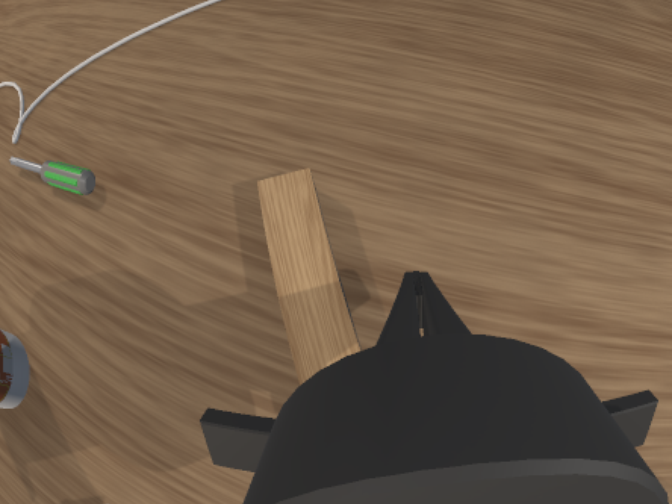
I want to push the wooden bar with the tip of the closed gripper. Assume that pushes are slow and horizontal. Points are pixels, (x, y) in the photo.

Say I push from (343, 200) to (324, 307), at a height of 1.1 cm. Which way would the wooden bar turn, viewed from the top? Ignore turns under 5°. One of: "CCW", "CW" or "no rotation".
no rotation
